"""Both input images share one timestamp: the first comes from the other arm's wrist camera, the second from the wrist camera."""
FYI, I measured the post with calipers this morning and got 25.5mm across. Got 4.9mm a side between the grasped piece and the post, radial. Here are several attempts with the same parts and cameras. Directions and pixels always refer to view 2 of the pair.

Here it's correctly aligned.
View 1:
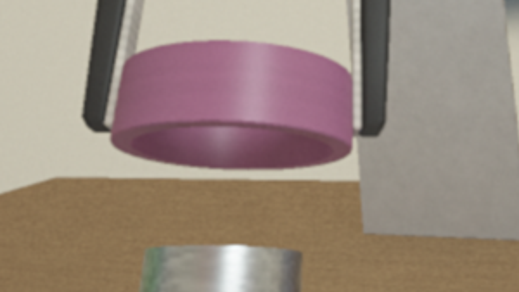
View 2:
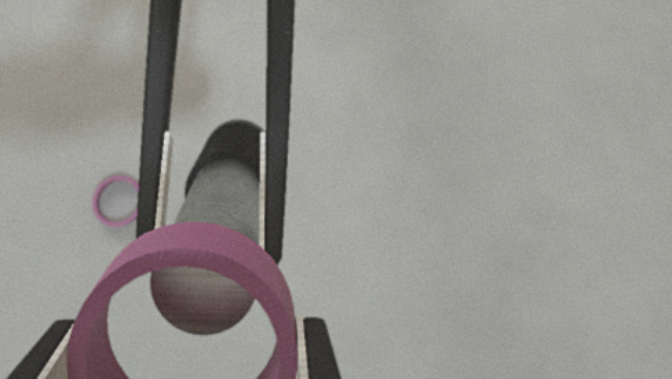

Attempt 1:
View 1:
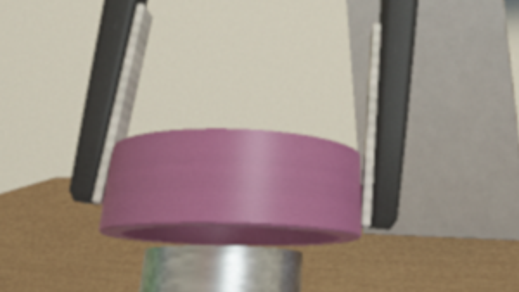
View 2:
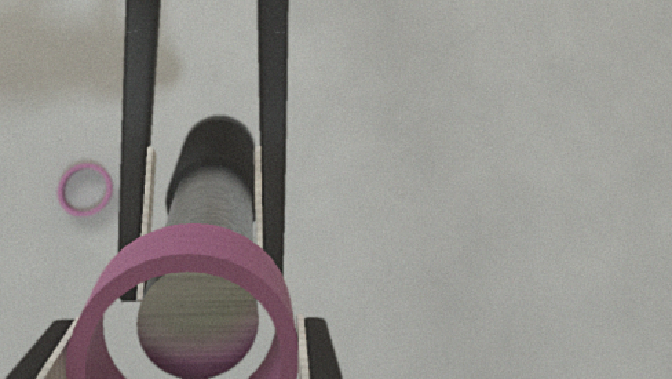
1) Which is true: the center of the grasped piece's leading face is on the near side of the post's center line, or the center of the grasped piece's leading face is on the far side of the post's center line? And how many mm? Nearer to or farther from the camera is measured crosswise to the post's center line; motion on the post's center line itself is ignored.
Near side, 2 mm

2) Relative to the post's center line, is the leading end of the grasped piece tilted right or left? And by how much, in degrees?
0°

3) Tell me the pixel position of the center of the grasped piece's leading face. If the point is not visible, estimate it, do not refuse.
[191, 321]

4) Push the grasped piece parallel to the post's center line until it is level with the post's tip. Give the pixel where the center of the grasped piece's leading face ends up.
[191, 315]
